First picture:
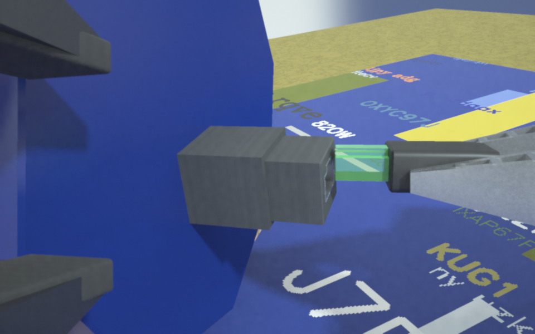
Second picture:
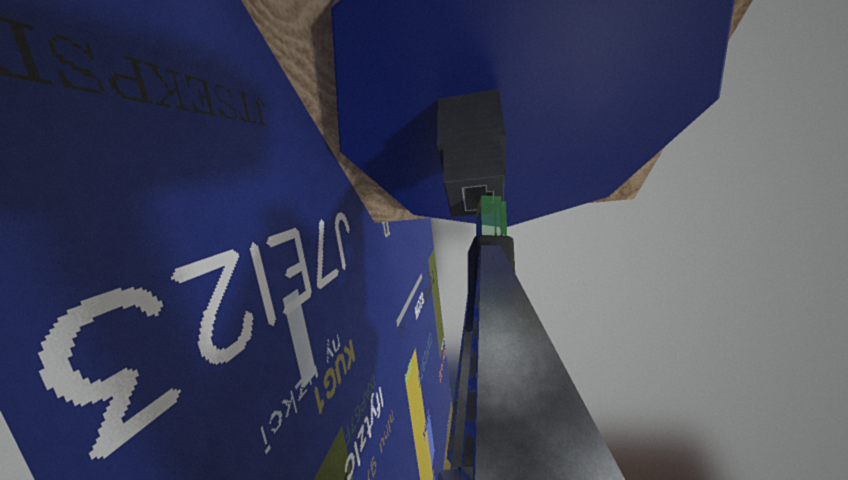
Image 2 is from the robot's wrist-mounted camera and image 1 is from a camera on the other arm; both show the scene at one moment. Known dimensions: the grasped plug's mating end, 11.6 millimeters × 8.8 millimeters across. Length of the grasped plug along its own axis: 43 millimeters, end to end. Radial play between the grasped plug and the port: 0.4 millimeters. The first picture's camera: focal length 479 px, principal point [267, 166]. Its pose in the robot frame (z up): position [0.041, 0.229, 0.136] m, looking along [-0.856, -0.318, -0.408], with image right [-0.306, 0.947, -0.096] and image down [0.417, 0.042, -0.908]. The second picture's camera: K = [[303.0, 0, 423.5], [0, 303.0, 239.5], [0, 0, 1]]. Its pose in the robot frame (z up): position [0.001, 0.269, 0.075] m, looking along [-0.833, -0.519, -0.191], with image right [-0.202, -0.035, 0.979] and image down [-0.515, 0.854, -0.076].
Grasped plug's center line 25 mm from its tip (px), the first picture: [423, 165]
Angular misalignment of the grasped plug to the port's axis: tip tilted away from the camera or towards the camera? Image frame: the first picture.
Towards
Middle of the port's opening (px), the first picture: [329, 179]
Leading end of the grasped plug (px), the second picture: [487, 203]
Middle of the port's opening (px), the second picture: [475, 198]
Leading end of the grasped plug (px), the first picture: [334, 164]
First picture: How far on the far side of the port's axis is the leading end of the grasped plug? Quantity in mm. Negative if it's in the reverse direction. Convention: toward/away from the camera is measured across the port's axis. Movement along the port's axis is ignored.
0
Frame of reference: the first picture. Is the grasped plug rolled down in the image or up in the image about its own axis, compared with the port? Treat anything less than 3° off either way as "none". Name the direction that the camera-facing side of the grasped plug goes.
Up
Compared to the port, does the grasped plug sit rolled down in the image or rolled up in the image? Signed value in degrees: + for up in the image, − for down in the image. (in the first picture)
12.1
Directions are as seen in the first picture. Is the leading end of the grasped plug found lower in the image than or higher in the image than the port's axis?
Higher
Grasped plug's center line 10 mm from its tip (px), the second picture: [488, 230]
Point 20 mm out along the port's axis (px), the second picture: [478, 248]
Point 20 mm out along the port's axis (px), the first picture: [400, 183]
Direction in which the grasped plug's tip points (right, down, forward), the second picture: [0.05, -0.94, 0.34]
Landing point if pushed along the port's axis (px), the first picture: [330, 164]
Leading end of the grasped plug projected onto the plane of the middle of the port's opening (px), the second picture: [487, 200]
